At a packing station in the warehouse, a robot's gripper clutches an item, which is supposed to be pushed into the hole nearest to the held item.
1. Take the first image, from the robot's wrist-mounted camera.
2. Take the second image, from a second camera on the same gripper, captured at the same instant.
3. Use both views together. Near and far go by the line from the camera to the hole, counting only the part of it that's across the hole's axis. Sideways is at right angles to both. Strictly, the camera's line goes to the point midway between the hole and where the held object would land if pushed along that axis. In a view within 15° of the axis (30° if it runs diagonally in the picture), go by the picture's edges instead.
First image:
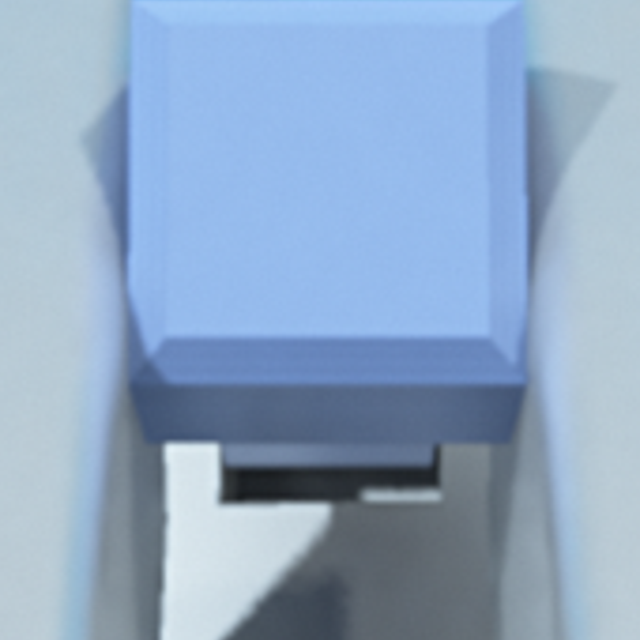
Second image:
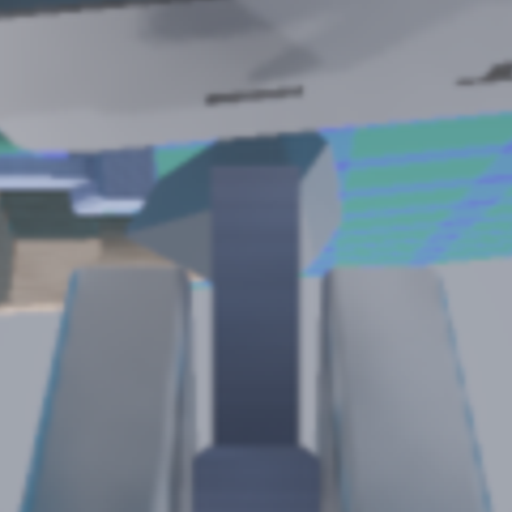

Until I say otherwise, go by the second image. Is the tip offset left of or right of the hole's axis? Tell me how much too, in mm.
0 mm
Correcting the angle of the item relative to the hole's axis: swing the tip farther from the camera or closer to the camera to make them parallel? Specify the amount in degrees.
4° closer
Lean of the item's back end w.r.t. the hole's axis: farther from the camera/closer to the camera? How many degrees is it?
4° closer
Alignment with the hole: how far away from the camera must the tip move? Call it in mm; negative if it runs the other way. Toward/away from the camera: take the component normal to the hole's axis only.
1
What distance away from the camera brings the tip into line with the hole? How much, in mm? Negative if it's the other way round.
1
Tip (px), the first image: (327, 421)
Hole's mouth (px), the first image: (330, 450)
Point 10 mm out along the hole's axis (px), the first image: (301, 377)
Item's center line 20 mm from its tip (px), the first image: (327, 297)
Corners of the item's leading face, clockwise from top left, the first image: (224, 379), (430, 379), (431, 464), (224, 464)
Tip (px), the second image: (255, 170)
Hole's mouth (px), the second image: (255, 96)
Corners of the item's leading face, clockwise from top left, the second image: (211, 165), (300, 165), (298, 174), (213, 174)
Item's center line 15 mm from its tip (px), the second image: (255, 351)
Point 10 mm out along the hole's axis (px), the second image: (266, 217)
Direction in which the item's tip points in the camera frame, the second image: [0.00, -1.00, 0.04]
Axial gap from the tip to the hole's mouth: 6 mm
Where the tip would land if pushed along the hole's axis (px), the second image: (248, 95)
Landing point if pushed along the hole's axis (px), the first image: (343, 464)
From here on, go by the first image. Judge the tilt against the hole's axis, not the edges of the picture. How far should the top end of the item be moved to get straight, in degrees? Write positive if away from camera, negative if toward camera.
+6°
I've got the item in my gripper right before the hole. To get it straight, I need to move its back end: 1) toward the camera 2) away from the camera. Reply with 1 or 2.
2
